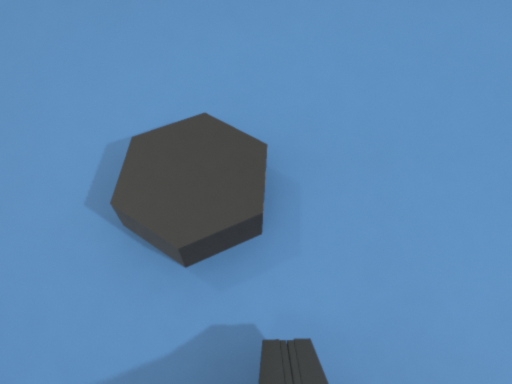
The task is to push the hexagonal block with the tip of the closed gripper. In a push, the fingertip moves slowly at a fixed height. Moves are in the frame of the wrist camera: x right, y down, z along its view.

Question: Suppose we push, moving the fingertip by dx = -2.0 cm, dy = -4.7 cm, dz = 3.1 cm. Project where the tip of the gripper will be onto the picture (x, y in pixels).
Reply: (225, 197)

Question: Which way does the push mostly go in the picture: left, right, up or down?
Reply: up

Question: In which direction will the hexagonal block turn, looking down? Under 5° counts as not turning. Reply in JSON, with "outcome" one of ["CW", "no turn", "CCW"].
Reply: {"outcome": "CCW"}

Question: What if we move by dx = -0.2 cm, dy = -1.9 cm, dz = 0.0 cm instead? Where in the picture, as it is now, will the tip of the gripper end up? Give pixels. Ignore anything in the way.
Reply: (279, 298)

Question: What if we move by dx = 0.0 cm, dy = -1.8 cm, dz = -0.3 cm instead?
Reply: (286, 304)
